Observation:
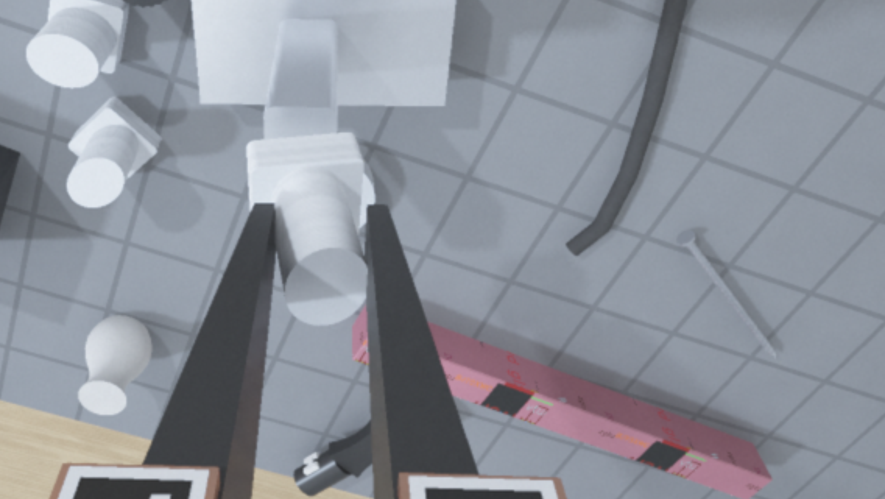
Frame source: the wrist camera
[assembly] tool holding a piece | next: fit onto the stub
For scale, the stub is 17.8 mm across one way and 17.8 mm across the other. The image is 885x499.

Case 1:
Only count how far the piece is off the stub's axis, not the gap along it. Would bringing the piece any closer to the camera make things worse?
Yes

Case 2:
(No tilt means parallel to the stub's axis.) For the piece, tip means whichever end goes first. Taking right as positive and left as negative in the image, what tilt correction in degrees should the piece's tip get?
12°

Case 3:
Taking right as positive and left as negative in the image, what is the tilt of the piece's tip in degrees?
-12°

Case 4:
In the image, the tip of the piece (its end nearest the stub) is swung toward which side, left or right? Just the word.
left

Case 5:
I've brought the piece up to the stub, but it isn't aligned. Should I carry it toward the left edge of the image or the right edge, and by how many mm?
The left edge, 0.8 mm

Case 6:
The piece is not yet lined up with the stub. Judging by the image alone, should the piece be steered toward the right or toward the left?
Toward the left

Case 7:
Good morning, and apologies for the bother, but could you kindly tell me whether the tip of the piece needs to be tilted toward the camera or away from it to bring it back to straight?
Away
